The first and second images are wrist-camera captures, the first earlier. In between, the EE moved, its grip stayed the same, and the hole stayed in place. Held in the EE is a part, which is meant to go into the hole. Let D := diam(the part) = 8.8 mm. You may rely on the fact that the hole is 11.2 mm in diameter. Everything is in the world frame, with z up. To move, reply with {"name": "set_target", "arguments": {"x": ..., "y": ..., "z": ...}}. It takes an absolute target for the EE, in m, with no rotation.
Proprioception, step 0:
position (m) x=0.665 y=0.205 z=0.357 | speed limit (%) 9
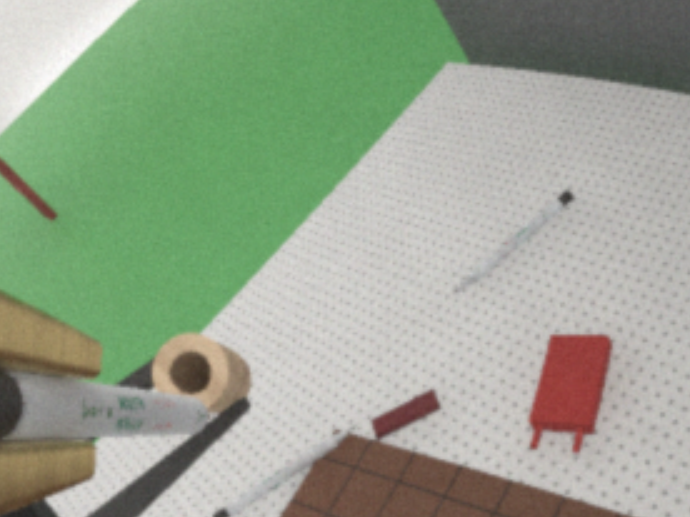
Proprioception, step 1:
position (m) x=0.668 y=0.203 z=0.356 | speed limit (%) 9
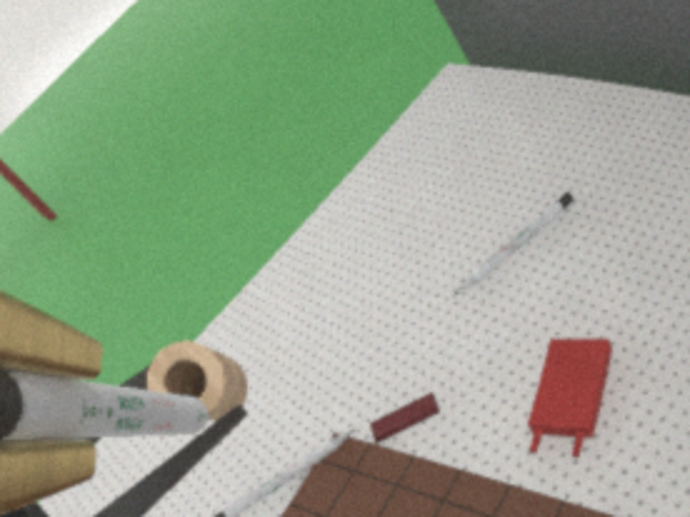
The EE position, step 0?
x=0.665 y=0.205 z=0.357
